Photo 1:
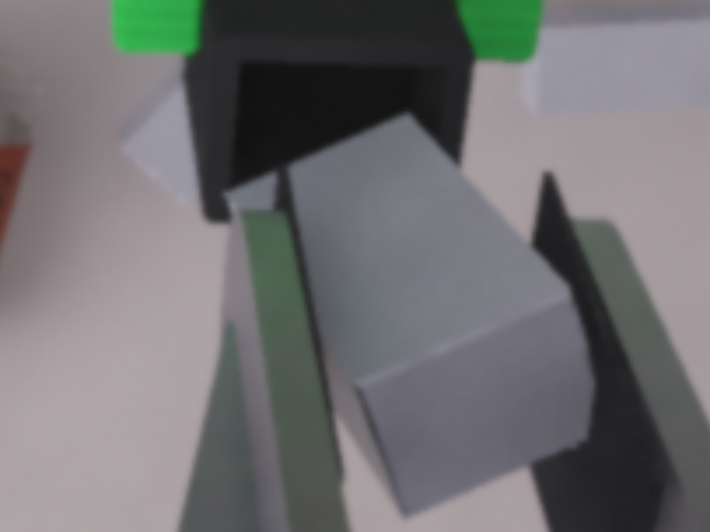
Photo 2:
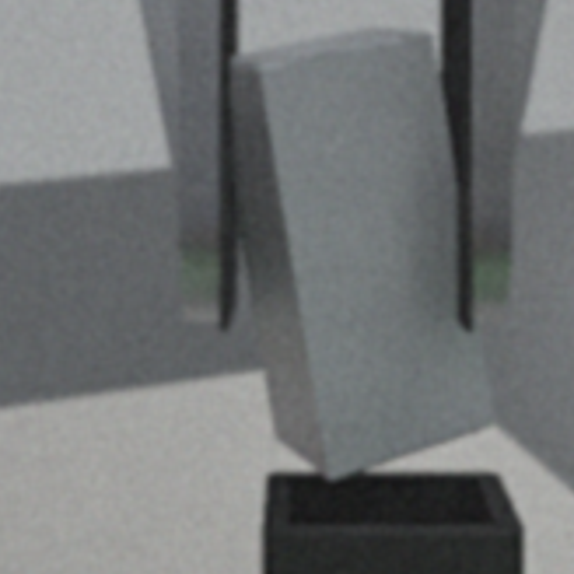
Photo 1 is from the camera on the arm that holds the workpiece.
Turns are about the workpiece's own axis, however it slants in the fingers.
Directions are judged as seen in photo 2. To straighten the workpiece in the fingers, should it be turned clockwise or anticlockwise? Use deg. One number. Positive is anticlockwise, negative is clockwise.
-23
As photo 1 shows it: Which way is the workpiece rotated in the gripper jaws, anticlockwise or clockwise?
Anticlockwise
